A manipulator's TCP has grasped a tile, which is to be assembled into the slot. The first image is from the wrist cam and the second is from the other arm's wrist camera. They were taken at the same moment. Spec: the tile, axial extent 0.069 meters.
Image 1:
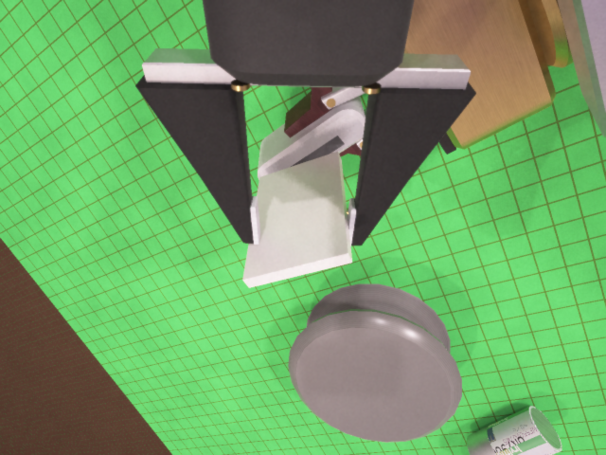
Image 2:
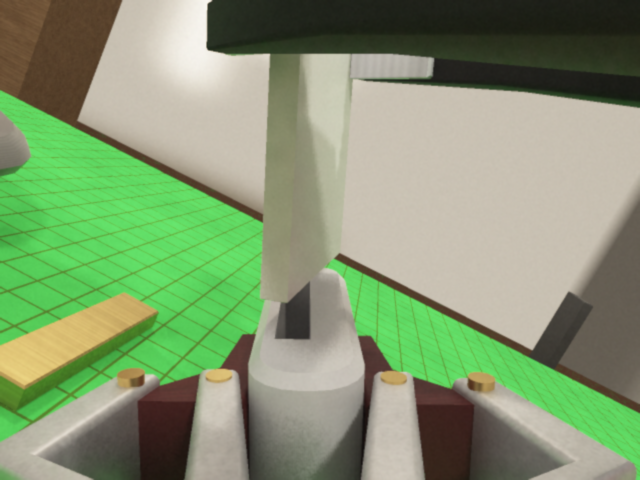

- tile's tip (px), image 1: (299, 168)
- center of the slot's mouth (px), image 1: (306, 162)
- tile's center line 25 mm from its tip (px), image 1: (298, 199)
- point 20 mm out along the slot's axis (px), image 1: (307, 186)
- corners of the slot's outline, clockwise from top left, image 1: (270, 179), (337, 135), (344, 144), (278, 186)
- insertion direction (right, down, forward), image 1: [-0.01, -0.71, 0.70]
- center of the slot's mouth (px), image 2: (295, 298)
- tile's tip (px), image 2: (306, 272)
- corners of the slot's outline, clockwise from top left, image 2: (285, 271), (310, 271), (310, 339), (274, 339)
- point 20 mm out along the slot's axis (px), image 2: (296, 210)
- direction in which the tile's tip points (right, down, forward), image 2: [-0.06, 0.98, 0.21]
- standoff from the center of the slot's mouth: 5.5 mm
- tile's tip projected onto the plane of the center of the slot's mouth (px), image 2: (306, 295)
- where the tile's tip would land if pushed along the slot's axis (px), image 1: (299, 162)
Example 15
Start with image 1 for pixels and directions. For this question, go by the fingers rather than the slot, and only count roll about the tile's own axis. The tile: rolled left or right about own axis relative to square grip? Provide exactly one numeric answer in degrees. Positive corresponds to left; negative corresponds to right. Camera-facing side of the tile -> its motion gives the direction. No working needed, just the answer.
23
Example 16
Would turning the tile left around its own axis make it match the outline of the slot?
yes
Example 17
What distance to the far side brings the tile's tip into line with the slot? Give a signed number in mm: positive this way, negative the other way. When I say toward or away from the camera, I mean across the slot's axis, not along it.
0.4
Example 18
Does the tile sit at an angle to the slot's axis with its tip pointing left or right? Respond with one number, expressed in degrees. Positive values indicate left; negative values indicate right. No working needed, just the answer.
-2
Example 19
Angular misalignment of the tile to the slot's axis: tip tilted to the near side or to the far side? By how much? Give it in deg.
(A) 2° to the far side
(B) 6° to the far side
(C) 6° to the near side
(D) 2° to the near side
A
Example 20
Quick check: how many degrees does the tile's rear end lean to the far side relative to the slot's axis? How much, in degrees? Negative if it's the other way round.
-2
